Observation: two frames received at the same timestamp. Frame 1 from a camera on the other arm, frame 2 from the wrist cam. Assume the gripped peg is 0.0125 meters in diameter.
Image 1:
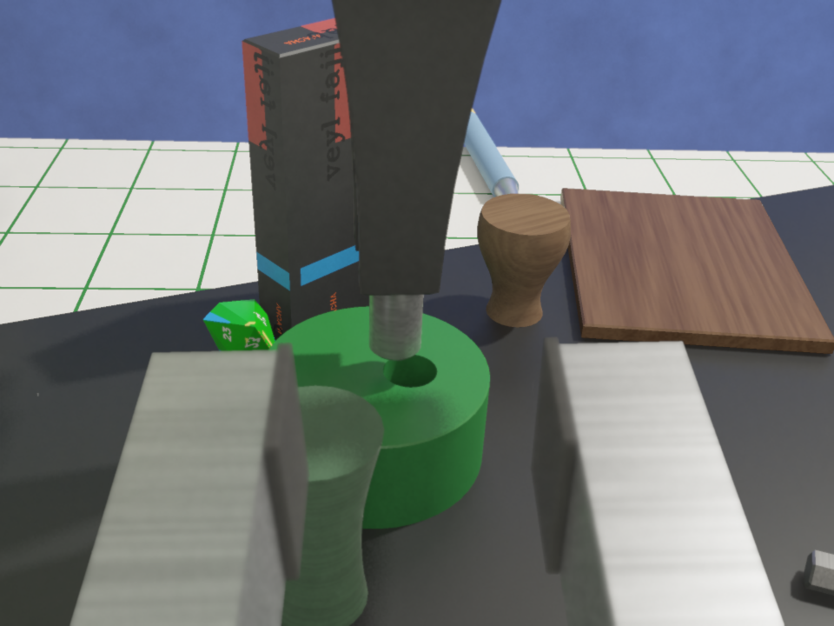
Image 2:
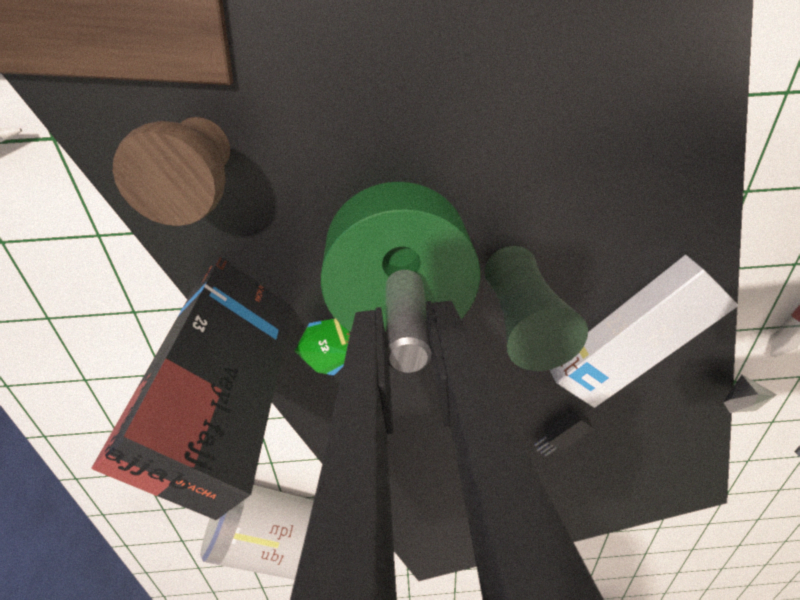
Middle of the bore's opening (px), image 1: (410, 370)
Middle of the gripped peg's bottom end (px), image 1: (394, 348)
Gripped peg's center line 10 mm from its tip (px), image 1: (395, 313)
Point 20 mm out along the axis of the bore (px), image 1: (413, 302)
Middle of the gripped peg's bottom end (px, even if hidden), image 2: (404, 284)
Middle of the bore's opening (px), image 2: (401, 263)
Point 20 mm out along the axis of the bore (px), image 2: (405, 296)
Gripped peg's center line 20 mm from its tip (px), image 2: (406, 320)
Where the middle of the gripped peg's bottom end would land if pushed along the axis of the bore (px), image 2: (403, 273)
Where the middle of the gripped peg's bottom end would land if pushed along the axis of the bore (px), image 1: (394, 371)

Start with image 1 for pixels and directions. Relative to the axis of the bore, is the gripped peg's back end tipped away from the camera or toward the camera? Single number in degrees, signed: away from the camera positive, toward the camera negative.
2

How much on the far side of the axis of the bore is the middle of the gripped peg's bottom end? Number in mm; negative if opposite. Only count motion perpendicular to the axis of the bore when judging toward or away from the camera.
-1

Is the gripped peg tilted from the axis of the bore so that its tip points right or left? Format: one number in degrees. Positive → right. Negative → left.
0

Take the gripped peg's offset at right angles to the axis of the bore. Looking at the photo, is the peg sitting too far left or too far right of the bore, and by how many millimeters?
Too far left, 4 mm

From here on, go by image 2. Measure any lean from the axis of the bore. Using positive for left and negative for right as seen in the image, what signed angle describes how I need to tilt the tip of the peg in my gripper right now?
2°

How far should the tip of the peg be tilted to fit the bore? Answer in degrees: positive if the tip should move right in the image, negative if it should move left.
-2°
